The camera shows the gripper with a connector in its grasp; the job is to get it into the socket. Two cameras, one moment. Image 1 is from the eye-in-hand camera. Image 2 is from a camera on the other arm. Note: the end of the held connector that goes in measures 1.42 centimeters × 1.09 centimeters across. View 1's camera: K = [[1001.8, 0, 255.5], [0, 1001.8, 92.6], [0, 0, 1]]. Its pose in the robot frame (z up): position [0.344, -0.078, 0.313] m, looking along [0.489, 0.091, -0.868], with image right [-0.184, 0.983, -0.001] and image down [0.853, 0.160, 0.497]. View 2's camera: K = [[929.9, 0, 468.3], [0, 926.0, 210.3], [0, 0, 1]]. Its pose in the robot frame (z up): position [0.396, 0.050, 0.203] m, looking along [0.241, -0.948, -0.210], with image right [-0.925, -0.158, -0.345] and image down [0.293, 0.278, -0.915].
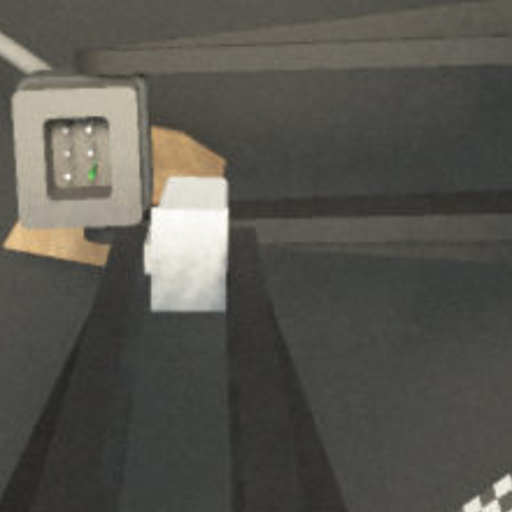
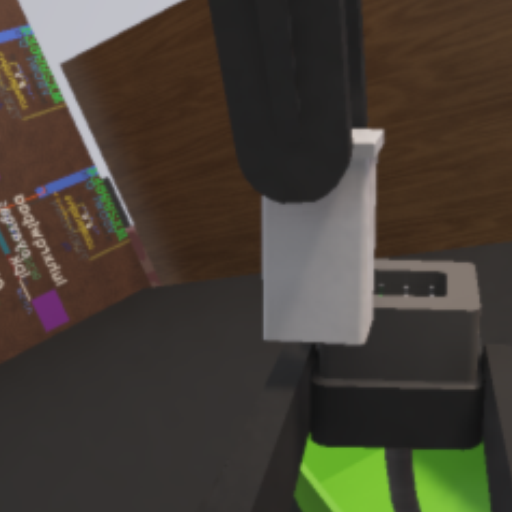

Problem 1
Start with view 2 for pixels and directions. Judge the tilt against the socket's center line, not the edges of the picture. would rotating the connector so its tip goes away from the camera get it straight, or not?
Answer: yes
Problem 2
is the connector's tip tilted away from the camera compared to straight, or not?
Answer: no
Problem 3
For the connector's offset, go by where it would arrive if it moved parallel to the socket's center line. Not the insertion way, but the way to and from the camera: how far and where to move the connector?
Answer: 20.0 mm farther from the camera
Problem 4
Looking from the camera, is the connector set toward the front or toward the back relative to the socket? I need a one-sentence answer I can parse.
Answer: It is set toward the front.
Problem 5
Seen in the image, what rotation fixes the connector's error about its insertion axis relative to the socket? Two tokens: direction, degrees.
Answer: anticlockwise 3
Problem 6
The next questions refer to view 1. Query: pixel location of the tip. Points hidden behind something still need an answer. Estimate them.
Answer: (196, 215)
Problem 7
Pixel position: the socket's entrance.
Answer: (77, 158)
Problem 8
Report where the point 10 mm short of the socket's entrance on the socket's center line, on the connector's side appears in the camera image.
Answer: (71, 169)
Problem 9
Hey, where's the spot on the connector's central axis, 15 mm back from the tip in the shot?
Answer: (192, 237)
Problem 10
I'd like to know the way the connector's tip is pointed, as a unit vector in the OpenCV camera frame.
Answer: [-0.02, -0.12, 0.99]
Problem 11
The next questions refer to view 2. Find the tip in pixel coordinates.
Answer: (319, 329)
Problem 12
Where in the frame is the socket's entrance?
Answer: (402, 282)
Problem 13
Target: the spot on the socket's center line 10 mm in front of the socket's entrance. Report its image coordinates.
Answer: (404, 225)
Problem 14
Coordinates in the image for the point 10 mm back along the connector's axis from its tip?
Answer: (320, 263)
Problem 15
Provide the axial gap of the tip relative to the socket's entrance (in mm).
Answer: 0.4
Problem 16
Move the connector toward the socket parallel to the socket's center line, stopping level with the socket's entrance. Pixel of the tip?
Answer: (319, 332)
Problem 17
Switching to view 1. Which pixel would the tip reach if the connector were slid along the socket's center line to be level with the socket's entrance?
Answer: (196, 215)
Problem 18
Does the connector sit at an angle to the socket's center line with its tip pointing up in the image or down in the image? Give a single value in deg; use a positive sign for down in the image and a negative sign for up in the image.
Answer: 0
